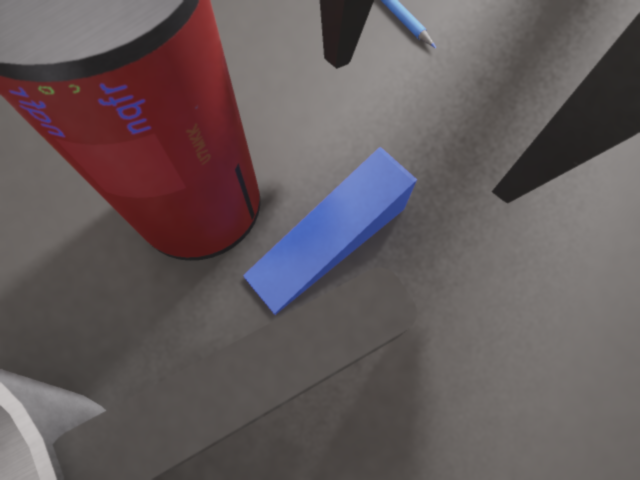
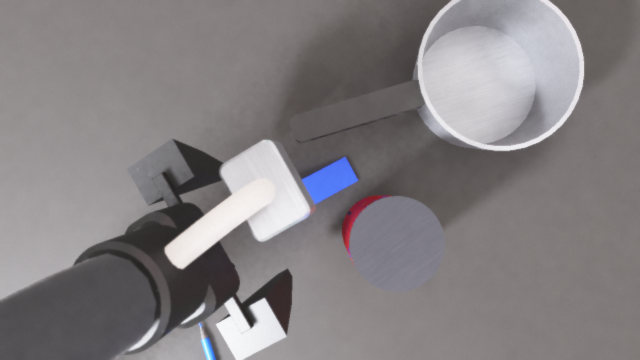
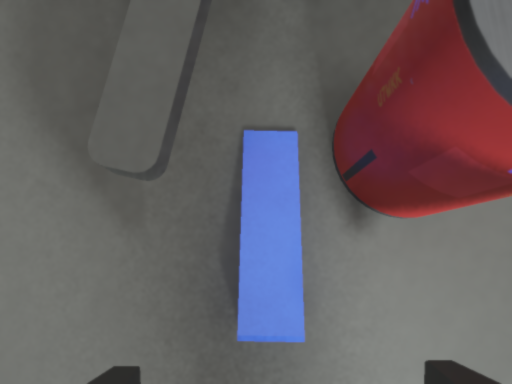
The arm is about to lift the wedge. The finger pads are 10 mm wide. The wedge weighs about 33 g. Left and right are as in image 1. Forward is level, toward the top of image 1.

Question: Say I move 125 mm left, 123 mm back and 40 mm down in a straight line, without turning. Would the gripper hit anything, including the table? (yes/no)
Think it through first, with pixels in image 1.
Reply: Path of the gripper's tip: (413, 122) to (110, 430)
Height above the table: 51 mm to 11 mm
After 54 mm, a finger hits the can at (243, 137).
Answer: yes
